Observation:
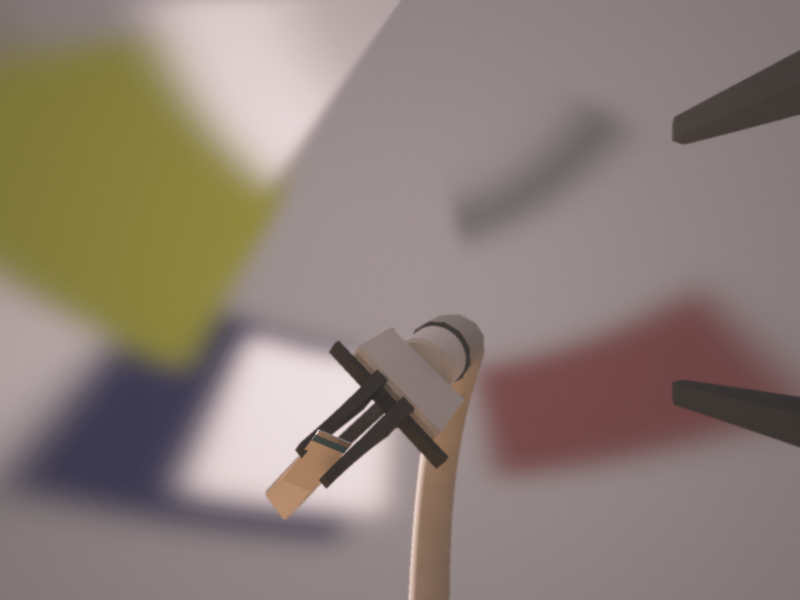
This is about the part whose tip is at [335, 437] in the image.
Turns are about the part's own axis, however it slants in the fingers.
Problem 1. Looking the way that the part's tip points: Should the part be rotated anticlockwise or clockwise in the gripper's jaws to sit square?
Anticlockwise

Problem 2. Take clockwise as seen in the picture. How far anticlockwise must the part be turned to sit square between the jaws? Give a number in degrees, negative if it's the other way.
-31

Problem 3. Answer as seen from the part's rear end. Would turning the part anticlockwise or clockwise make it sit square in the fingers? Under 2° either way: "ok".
Anticlockwise

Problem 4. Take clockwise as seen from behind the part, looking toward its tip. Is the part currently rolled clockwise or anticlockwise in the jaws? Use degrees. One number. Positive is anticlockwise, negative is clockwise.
-31
